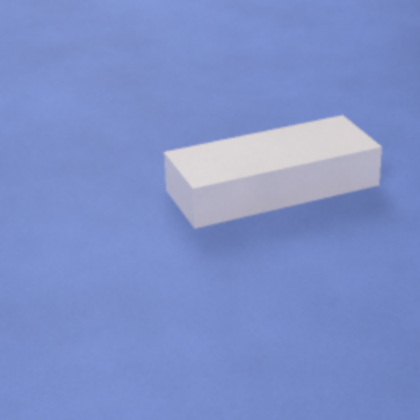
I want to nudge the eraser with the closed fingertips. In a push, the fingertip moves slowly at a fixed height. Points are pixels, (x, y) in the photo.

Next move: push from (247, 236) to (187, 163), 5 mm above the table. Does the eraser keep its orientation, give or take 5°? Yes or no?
No
